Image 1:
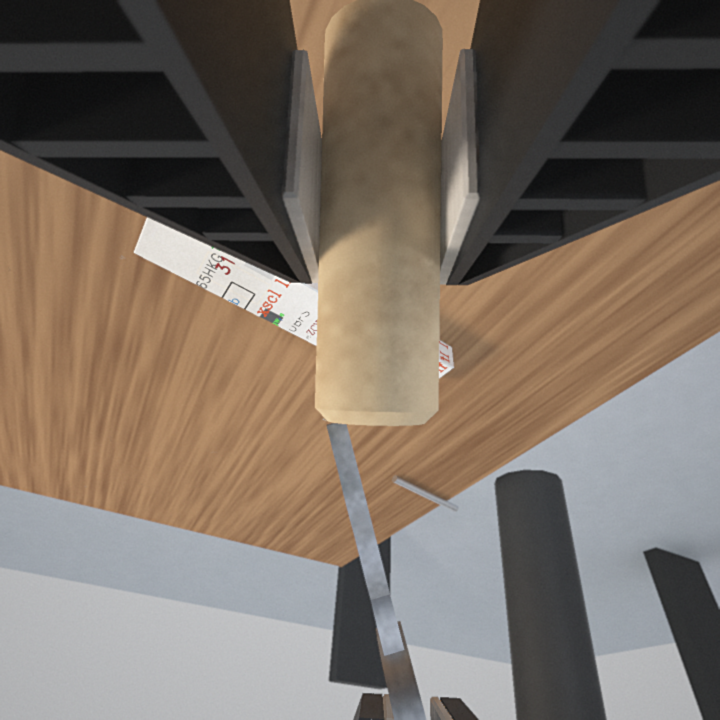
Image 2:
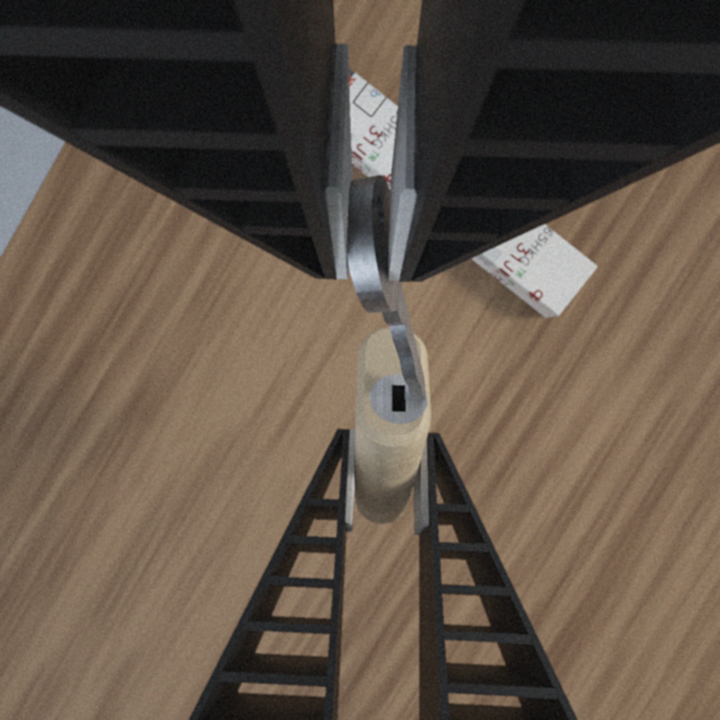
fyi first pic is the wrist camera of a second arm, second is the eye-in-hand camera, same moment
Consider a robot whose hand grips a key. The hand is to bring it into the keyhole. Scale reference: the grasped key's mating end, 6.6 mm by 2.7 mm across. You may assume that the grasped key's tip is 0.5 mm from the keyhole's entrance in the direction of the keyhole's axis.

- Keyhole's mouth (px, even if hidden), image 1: x=368, y=419
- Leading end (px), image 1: x=336, y=422
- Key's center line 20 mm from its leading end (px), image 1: x=372, y=563
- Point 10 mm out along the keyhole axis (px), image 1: x=366, y=492
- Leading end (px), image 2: x=419, y=397
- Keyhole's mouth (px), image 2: x=398, y=398
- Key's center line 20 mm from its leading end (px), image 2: x=402, y=335
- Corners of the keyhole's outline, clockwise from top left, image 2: x=391, y=384, x=405, y=385, x=406, y=412, x=391, y=411
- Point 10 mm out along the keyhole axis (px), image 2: x=402, y=371
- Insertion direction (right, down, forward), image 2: [-0.01, 0.60, 0.80]
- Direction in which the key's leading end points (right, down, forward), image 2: [0.26, 0.63, 0.73]
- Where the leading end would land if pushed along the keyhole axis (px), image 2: x=419, y=398
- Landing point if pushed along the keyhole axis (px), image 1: x=336, y=418
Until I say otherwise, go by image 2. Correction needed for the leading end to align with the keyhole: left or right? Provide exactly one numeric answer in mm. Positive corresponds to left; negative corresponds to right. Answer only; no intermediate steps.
4.4
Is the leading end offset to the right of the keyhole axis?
Yes
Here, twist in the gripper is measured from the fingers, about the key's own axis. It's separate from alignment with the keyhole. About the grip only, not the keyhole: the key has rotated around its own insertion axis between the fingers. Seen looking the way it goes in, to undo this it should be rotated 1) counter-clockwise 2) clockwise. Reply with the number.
1
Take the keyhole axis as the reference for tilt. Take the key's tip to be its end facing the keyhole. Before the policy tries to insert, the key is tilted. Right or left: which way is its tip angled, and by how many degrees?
Right, 15.8 degrees
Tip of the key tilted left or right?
Right
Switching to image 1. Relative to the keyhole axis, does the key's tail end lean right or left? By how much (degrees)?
15.7 degrees right
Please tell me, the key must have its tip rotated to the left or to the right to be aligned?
To the right.
